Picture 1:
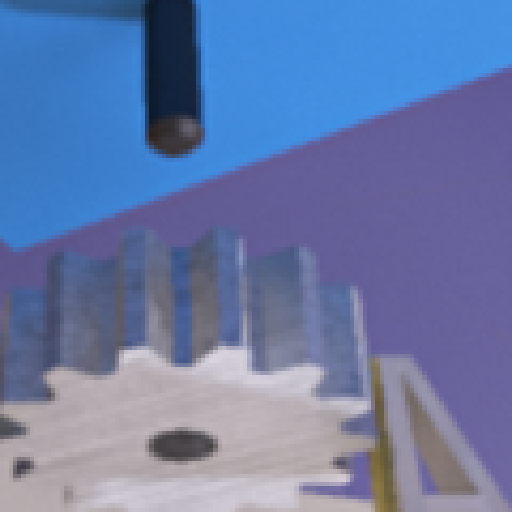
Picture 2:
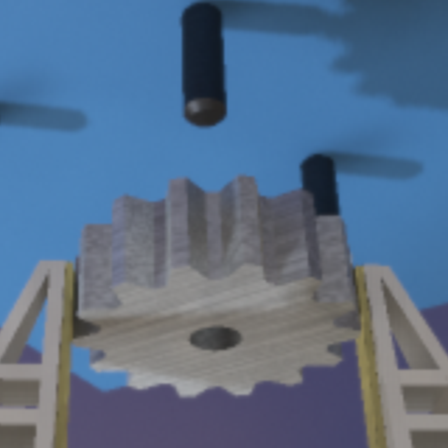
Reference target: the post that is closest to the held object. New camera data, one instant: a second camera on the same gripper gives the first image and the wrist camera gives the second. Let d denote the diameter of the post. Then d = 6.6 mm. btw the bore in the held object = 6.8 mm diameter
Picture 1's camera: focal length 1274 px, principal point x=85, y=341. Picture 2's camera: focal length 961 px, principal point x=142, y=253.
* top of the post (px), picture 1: x=174, y=145
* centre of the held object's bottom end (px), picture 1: x=179, y=335
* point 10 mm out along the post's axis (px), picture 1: x=177, y=217
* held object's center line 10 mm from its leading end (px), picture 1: x=181, y=423
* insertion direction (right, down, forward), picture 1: [0.01, -0.85, 0.53]
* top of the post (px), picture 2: x=205, y=118
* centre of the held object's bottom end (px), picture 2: x=211, y=256
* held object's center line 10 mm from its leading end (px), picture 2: x=214, y=321
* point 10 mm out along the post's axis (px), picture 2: x=207, y=172
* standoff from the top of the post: 24.5 mm
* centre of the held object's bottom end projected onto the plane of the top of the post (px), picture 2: x=206, y=116
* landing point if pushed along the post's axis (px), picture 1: x=173, y=149
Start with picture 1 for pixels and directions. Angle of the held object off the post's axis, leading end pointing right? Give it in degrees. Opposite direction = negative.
0.5
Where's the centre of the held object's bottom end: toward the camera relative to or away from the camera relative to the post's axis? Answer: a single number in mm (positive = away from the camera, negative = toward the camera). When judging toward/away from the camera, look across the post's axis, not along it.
0.6
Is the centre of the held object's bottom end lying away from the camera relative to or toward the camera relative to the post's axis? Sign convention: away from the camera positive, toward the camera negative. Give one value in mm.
0.6
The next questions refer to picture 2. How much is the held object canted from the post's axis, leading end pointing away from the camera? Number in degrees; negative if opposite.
0.0
